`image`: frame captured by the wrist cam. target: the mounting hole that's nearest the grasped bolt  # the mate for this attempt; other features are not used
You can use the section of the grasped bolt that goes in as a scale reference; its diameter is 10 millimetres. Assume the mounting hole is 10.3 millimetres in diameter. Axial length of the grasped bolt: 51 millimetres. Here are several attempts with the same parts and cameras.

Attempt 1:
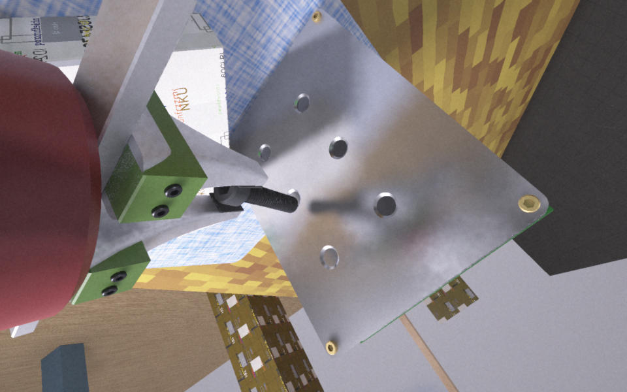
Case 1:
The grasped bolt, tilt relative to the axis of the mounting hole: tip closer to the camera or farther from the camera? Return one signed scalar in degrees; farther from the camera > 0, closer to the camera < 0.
5.5

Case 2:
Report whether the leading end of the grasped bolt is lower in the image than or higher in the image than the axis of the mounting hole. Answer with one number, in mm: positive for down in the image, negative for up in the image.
3.5

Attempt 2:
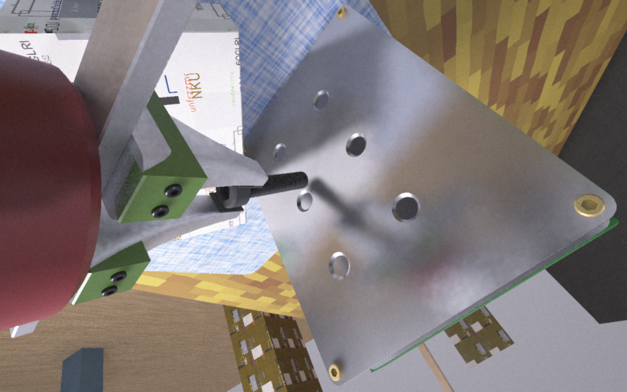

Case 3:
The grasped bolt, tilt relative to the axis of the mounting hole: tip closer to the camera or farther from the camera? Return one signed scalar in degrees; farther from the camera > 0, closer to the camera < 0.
6.8

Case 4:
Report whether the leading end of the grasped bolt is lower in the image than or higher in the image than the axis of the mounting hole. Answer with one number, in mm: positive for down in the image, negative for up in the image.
-11.2

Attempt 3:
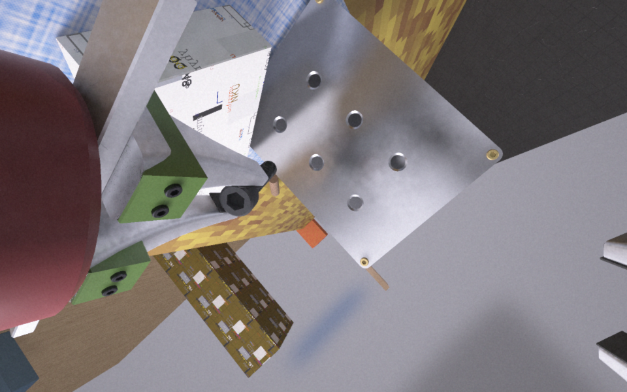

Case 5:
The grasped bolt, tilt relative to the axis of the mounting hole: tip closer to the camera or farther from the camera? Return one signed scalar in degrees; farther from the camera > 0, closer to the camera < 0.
11.8

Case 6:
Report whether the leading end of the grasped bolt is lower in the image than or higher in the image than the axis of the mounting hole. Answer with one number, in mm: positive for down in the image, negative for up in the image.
-1.8
